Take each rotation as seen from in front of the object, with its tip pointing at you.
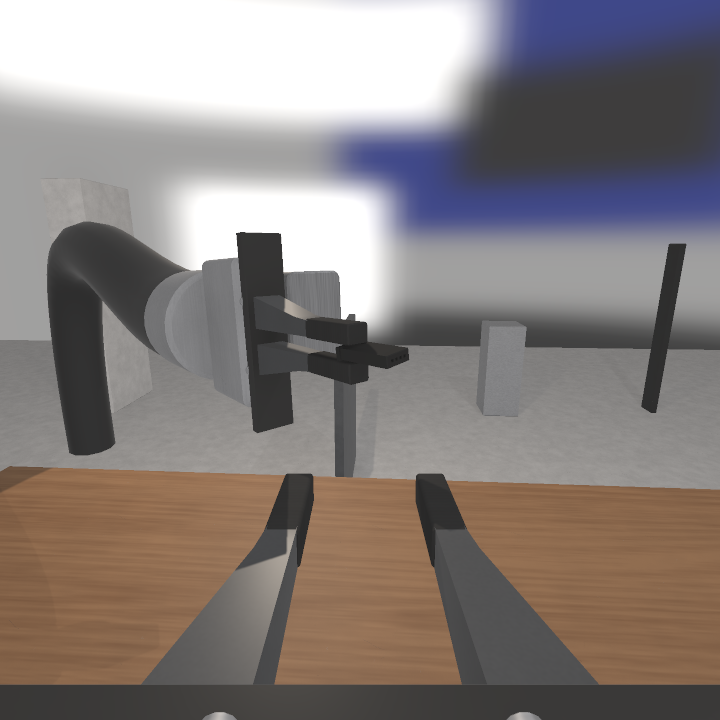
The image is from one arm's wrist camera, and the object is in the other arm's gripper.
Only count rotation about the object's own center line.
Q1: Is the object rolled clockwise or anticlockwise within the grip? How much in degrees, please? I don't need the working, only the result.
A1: Anticlockwise, 6.9°
